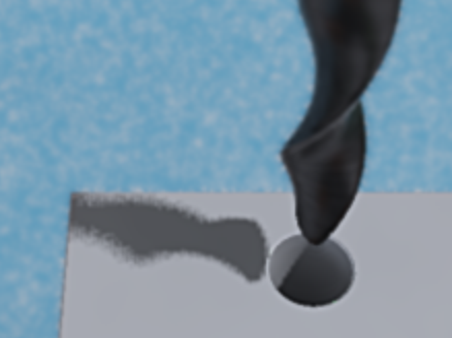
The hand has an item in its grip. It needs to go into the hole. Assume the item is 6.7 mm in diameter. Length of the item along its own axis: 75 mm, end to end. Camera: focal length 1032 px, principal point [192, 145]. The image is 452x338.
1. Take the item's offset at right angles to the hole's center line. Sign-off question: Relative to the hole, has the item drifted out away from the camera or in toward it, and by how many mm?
Out away from the camera, 0.7 mm
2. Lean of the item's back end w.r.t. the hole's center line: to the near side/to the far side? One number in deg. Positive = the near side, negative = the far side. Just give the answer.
0
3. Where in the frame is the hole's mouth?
[310, 267]
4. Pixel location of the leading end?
[312, 211]
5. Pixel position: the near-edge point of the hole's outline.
[304, 304]
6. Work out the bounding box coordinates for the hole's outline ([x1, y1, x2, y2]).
[268, 232, 352, 305]
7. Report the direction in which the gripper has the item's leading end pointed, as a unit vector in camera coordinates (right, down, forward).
[0.00, 0.60, 0.80]
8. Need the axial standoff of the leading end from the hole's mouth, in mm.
7.8 mm
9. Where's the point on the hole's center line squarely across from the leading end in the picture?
[319, 219]
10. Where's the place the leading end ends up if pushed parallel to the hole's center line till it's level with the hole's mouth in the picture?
[304, 259]
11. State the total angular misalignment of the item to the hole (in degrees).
0 degrees
